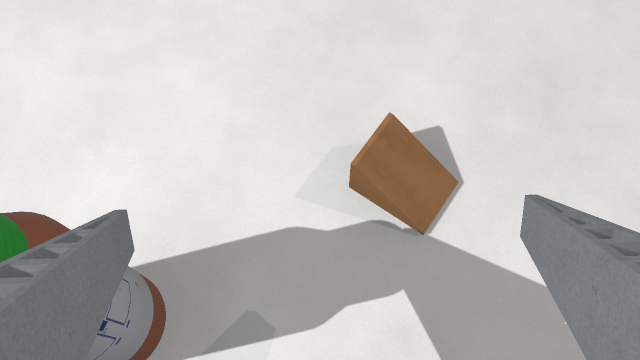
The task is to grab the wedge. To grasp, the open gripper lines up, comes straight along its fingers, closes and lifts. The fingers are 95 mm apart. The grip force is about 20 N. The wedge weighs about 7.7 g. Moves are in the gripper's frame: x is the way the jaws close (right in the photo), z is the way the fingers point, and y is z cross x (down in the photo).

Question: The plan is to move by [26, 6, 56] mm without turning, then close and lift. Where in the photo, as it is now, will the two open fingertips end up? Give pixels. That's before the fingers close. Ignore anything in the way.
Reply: [260, 166] and [536, 156]

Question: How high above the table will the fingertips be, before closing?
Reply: 34 mm

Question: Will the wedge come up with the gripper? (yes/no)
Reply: no

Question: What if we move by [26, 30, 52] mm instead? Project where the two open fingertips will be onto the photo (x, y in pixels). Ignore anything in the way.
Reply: [266, 233] and [533, 223]

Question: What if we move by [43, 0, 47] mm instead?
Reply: [309, 156] and [603, 145]

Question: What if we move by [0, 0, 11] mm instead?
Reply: [144, 209] and [506, 196]

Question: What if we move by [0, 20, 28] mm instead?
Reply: [171, 242] and [482, 231]

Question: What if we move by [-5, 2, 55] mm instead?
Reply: [169, 158] and [447, 148]

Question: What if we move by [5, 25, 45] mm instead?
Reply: [200, 231] and [481, 221]
